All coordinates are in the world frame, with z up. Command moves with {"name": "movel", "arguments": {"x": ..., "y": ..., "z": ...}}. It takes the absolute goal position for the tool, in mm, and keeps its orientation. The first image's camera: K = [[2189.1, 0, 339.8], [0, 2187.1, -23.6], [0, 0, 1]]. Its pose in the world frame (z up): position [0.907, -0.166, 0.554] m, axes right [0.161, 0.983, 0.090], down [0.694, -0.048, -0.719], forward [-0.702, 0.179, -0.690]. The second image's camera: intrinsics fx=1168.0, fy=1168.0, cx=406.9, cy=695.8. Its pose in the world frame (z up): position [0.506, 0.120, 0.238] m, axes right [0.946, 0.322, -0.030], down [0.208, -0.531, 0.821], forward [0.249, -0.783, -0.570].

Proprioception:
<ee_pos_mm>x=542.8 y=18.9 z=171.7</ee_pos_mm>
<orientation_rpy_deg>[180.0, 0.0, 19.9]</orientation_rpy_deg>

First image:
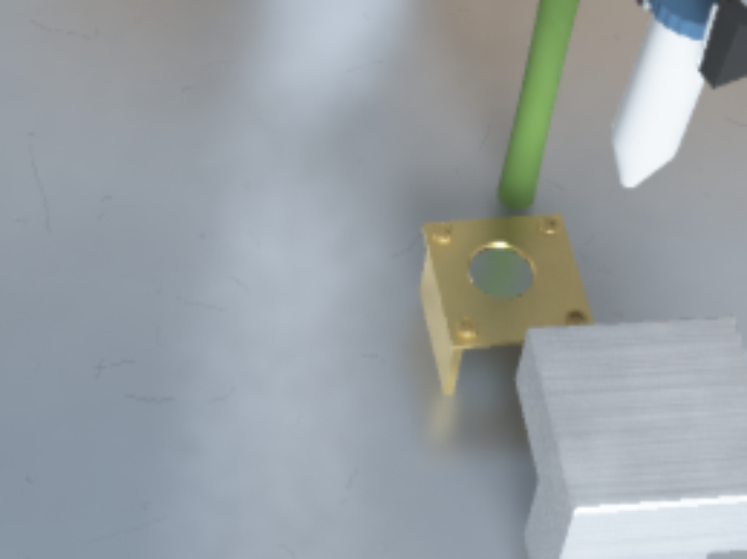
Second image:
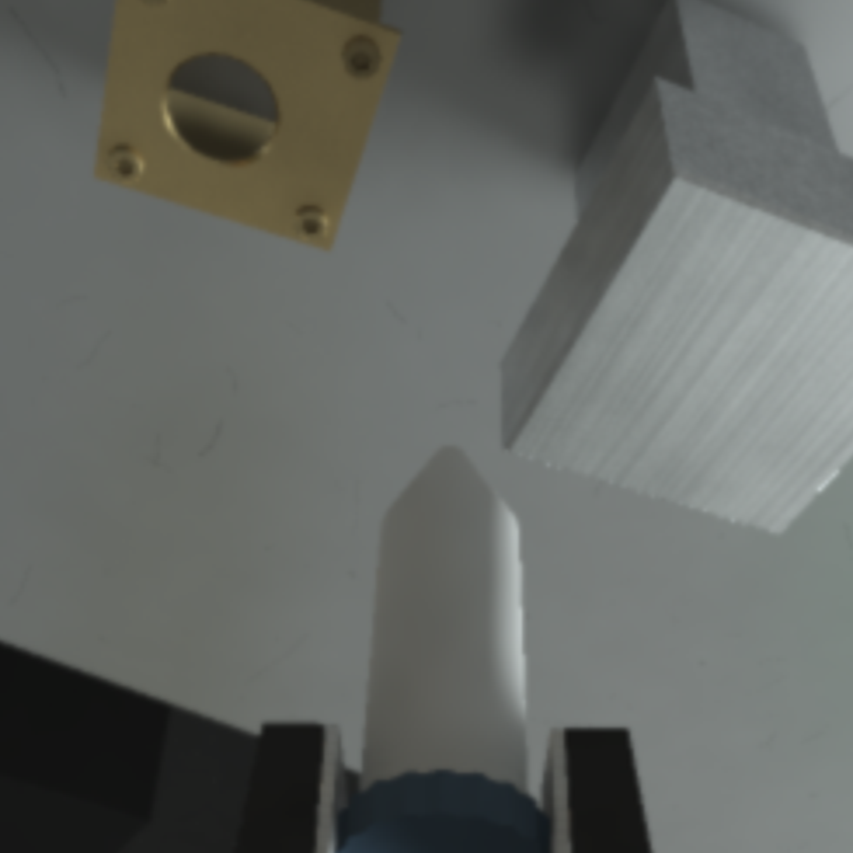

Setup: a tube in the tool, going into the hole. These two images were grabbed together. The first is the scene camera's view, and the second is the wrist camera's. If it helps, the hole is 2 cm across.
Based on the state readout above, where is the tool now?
x=542.8 y=18.9 z=171.7

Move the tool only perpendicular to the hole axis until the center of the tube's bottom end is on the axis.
{"name": "movel", "arguments": {"x": 502.3, "y": 5.6, "z": 171.7}}

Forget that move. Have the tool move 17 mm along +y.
{"name": "movel", "arguments": {"x": 542.8, "y": 35.9, "z": 171.7}}

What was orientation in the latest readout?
[180.0, 0.0, 19.9]
